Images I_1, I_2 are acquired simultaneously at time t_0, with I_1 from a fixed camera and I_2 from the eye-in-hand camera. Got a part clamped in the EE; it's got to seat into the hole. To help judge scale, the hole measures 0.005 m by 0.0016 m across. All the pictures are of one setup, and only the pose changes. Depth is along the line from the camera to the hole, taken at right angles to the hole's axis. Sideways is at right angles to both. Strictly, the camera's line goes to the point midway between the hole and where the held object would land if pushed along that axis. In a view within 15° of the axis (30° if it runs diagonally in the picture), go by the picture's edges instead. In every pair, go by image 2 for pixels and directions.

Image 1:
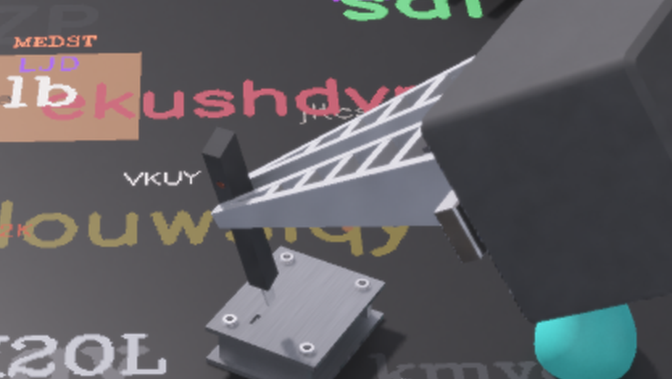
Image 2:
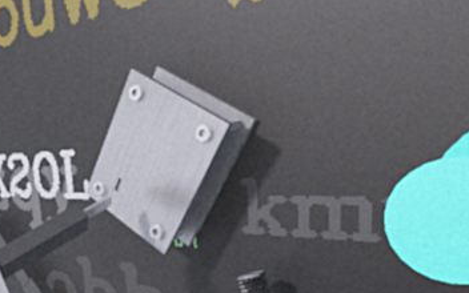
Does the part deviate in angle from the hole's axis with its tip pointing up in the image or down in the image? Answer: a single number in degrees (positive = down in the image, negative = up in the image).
-14.6
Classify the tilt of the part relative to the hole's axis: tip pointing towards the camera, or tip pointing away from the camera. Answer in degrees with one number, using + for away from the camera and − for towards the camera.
-14.7
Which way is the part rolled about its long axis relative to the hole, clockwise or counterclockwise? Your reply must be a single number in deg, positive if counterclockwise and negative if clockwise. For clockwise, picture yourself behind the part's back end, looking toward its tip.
+1.4
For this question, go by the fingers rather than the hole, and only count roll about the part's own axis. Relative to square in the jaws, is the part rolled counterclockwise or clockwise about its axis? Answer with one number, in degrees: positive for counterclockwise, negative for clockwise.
-0.2
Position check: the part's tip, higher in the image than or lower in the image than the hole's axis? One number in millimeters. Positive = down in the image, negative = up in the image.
+4.4
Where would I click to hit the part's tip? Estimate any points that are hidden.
[111, 199]
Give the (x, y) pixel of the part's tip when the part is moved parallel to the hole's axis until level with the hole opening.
[130, 194]

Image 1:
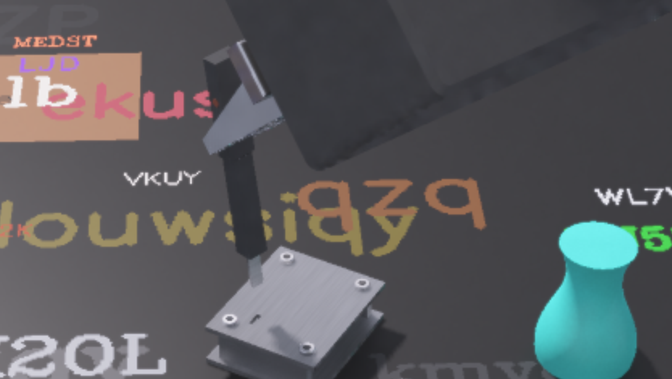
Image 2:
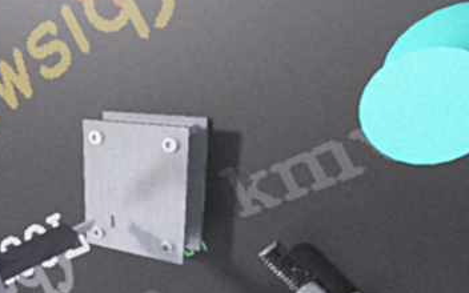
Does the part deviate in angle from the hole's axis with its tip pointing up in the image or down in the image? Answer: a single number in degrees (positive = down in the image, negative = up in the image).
+4.3
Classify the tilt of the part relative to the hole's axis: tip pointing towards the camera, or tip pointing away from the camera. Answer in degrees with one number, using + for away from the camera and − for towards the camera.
-6.6
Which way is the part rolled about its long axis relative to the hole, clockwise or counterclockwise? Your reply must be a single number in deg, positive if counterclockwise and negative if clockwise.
-20.0
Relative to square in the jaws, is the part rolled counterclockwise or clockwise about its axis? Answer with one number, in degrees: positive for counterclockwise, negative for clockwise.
-0.5
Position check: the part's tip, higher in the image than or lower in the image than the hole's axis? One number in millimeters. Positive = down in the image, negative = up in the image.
-3.2
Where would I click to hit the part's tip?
[93, 223]
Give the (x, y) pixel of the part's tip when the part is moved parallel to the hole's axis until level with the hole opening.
[110, 212]

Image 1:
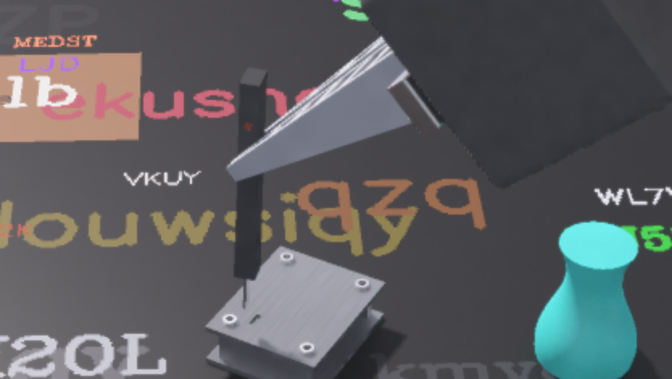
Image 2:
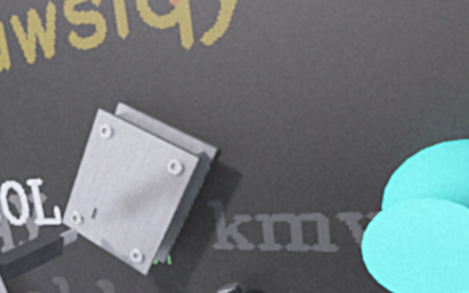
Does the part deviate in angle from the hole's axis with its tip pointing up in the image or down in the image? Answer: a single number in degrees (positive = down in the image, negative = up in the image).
+1.4
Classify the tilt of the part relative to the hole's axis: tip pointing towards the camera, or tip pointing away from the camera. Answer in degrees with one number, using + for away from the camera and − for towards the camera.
+2.6
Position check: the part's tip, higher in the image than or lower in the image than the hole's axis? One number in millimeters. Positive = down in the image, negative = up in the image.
+3.3
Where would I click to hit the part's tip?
[76, 233]
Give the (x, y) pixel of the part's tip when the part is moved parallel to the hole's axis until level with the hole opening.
[90, 226]
